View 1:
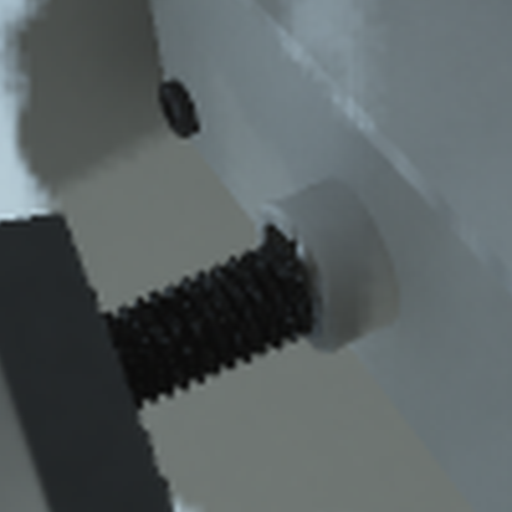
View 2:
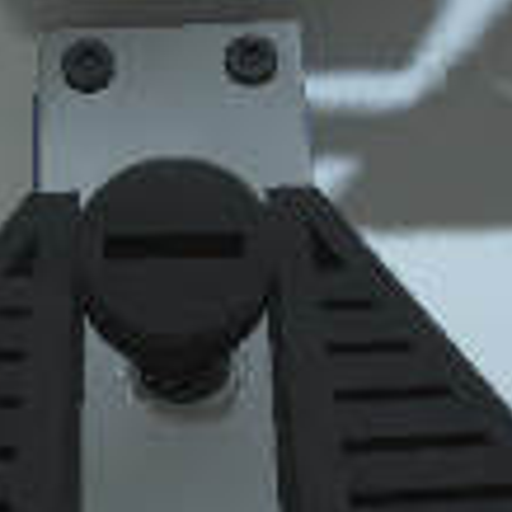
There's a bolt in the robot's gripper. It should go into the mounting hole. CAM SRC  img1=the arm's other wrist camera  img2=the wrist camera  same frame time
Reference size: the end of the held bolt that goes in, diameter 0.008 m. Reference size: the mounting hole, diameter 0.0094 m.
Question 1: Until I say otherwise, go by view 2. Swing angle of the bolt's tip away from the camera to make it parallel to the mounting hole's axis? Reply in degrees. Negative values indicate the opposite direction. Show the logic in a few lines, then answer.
If it were straight, the bolt would be seen about 16° from end-on
It's seen about 16° from end-on
Its rear end leans 16 - 16 = 0°
=> 0
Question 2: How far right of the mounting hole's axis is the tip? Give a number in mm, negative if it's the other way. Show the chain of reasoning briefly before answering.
Tip at (176, 354), mounting hole at (183, 355)
Gap along the axis ≈ 0.1 mm
Pushed straight in, it lands at (176, 355)
Its miss has a component of 6.9 px left
Scale that way ≈ 10.75 px/mm
Offset = 6.9 / 10.75 = 0.6 mm
=> -0.6
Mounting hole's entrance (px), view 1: (292, 281)
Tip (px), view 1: (290, 287)
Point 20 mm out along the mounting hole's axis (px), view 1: (47, 388)
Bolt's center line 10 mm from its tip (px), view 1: (170, 340)
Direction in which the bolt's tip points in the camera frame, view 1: [0.91, -0.38, 0.15]
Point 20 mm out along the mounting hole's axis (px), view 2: (183, 286)
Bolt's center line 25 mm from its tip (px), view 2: (174, 263)
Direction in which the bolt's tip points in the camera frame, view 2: [0.00, 0.44, 0.90]
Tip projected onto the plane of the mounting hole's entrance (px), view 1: (292, 286)
